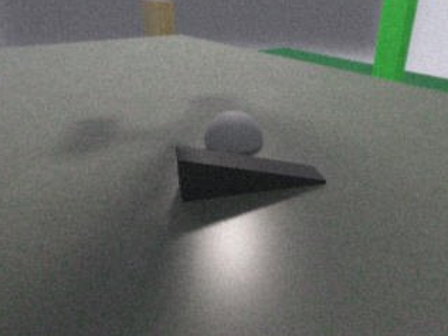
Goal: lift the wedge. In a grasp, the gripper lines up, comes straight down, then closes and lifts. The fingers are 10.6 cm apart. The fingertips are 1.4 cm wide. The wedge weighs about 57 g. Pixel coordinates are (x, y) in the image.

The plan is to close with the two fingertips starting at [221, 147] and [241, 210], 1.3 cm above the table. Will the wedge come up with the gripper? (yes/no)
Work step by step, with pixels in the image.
Way in: clear.
The fingers overlap it by 1.3 cm from their tips.
Width at the pads: 2.8 cm
Once gripped, the pads press on it head-on.
Weight: about 57 g
Center of mass: [233, 173], 0.3 cm horizontally from the middle of where it's gripped
The pads can hold that.
Answer: yes
